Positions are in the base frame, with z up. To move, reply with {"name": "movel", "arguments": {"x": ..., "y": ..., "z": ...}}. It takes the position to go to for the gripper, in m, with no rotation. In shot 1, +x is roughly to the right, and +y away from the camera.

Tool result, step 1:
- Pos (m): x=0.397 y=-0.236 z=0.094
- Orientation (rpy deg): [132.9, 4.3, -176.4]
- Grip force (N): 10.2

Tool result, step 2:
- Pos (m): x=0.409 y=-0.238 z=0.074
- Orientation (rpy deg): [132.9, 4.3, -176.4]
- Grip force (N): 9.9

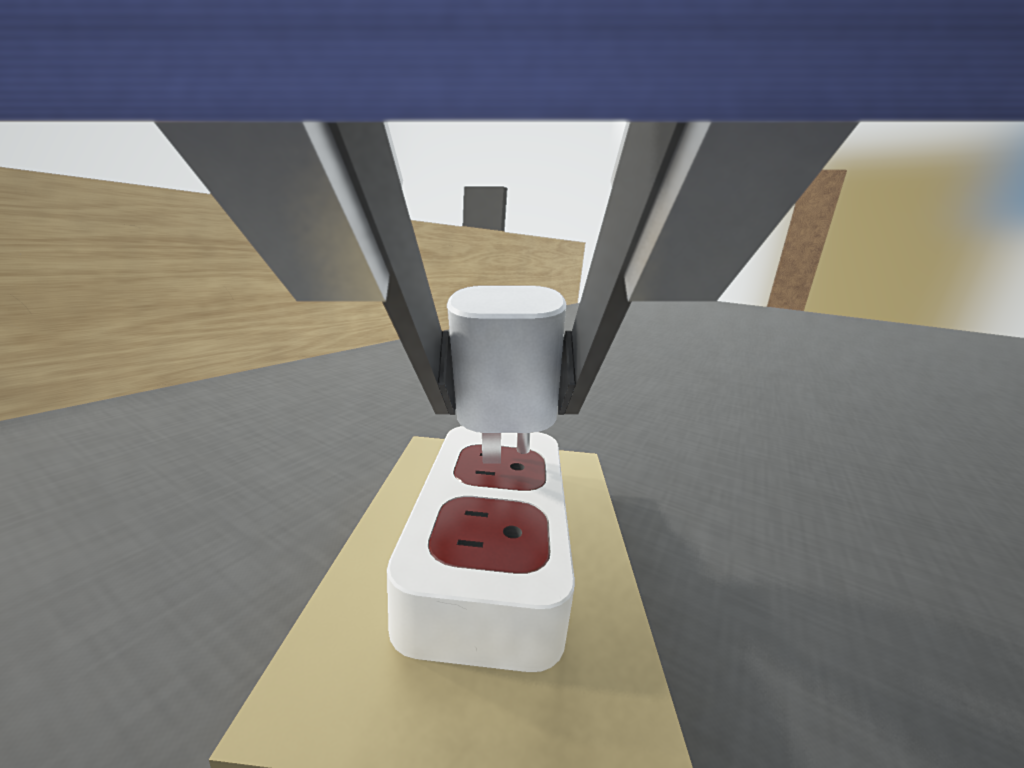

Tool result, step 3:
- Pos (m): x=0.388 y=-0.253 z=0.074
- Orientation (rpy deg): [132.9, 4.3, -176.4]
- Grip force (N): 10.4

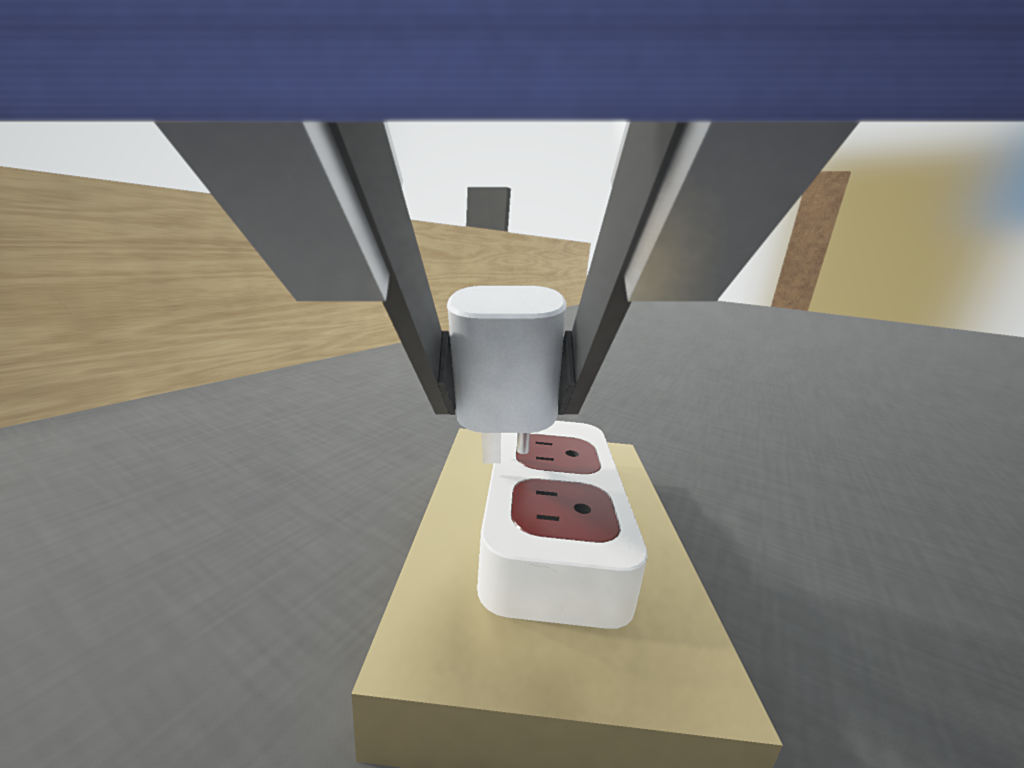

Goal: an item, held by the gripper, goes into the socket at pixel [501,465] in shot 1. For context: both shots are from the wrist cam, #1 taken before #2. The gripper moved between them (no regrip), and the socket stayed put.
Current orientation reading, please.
[132.9, 4.3, -176.4]
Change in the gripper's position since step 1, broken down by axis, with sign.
x=-0.009 y=-0.017 z=-0.020
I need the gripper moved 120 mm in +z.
{"name": "movel", "arguments": {"x": 0.388, "y": -0.253, "z": 0.194}}
